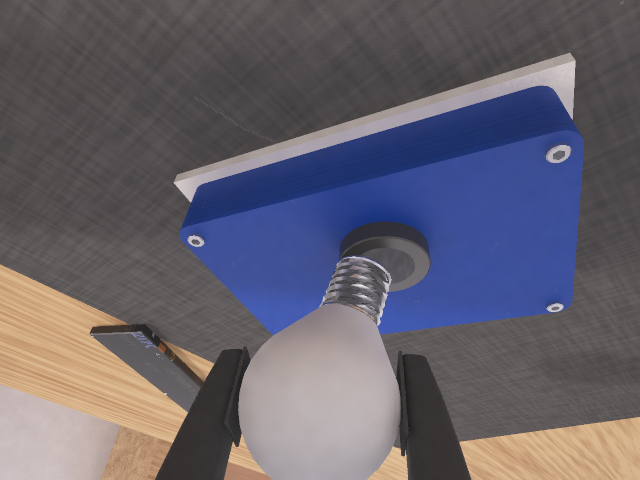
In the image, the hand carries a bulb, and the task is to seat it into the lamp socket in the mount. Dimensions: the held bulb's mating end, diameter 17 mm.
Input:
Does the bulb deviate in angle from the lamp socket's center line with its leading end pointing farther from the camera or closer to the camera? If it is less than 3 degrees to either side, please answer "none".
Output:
none

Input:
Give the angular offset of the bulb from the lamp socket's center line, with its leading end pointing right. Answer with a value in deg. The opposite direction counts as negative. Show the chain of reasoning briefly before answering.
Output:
Leading end at [364, 272]
50 mm back along its center line: [302, 449]
If it were straight, that would be at [364, 461]
The difference has a component of 62.1 px left
At about 4.59 px/mm, that's 62.1 / 4.59 = 13.5 mm
Its back end leans asin(13.5 / 50) = 16° that way, so its leading end points right
=> 16

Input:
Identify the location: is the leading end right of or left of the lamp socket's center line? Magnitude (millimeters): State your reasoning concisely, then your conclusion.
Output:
Leading end at [364, 272], lamp socket at [384, 267]
Gap along the axis ≈ 2.2 mm
Pushed straight in, it lands at [364, 266]
Its miss has a component of 19.9 px left
Scale that way ≈ 3.42 px/mm
Offset = 19.9 / 3.42 = 5.8 mm
=> Left, 5.8 mm

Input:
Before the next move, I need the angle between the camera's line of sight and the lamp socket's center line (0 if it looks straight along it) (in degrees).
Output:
53 degrees

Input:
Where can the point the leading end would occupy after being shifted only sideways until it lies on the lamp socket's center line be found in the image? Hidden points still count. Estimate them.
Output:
[384, 273]

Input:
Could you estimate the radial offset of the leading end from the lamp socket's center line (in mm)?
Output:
5.8 mm
